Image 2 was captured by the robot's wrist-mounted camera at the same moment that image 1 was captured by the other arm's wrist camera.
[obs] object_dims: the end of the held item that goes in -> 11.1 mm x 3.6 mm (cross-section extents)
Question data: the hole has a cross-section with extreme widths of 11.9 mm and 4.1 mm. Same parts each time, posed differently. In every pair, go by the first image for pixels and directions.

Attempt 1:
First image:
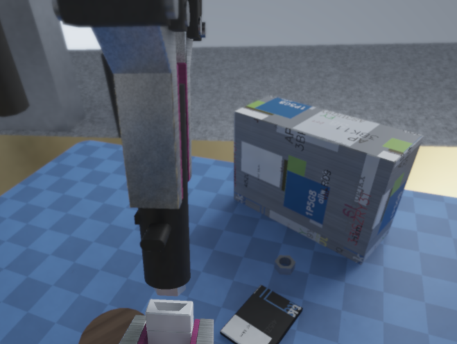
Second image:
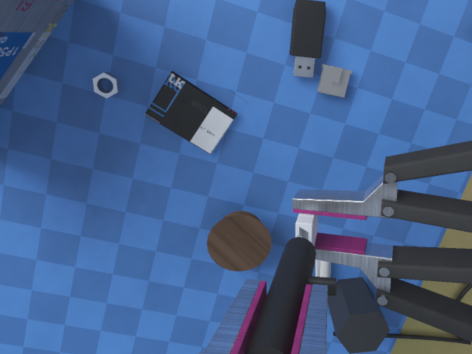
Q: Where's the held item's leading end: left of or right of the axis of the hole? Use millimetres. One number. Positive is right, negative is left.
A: 0.0
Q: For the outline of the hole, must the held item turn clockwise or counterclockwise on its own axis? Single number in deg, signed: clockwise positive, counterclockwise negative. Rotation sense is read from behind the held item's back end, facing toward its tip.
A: 0
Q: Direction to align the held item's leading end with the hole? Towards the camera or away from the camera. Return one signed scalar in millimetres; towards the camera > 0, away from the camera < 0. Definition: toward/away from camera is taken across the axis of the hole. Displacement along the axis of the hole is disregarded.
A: 0.0
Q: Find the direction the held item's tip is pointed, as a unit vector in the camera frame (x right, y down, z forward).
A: [0.01, 0.92, 0.40]

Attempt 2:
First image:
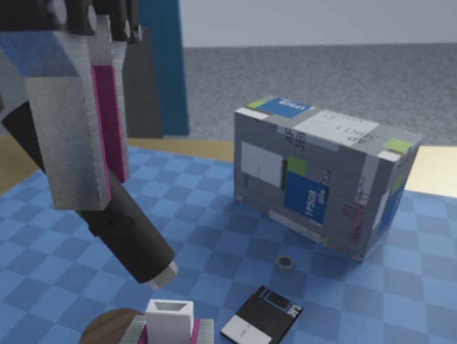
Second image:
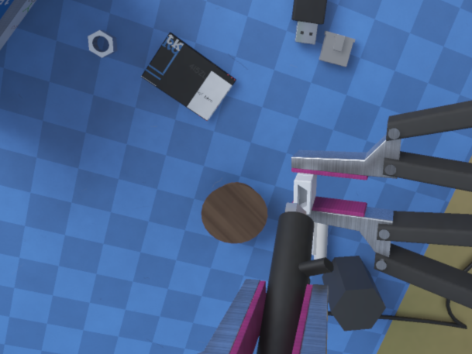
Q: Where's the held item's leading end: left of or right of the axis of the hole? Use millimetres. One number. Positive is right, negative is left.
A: -0.2
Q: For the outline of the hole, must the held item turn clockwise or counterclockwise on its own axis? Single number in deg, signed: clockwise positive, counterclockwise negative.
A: +32
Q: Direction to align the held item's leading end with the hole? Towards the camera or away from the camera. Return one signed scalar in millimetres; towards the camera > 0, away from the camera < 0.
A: +0.1
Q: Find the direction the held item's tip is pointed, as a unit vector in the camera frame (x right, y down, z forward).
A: [0.55, 0.77, 0.32]

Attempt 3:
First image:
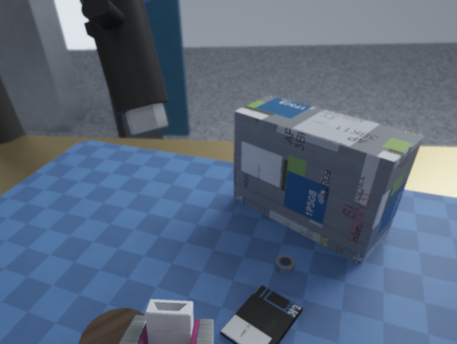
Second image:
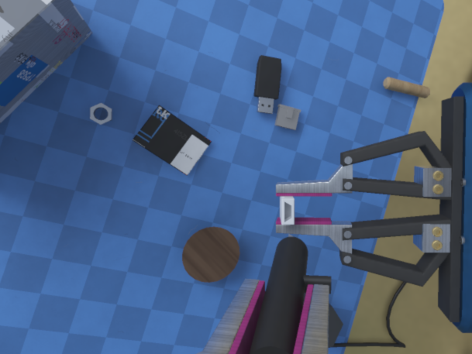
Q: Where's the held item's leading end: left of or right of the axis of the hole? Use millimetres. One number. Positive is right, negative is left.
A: -2.8
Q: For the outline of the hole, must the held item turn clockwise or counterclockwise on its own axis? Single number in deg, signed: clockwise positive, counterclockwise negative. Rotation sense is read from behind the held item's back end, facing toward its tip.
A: 0
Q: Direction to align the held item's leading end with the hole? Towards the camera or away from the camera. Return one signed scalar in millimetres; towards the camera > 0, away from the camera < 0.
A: +2.7
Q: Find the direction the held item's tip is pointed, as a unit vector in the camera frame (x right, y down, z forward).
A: [0.24, 0.95, 0.21]

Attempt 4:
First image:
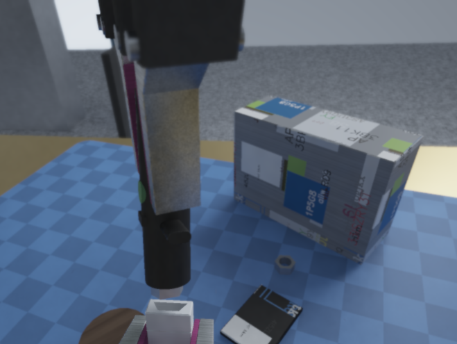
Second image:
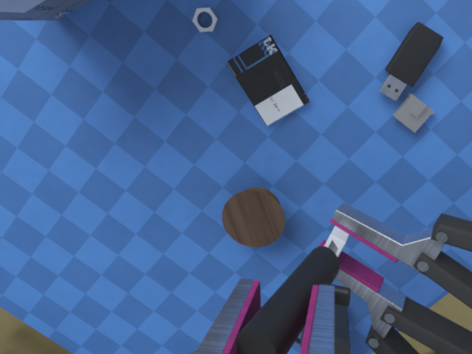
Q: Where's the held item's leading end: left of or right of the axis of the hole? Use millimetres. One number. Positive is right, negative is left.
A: 0.0
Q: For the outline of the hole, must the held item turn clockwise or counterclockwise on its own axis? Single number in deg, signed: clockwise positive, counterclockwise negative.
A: +24
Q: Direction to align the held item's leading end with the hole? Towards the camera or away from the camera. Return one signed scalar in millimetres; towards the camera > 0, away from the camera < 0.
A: 0.0
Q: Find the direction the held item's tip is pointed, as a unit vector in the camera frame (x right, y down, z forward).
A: [0.00, 0.95, 0.31]
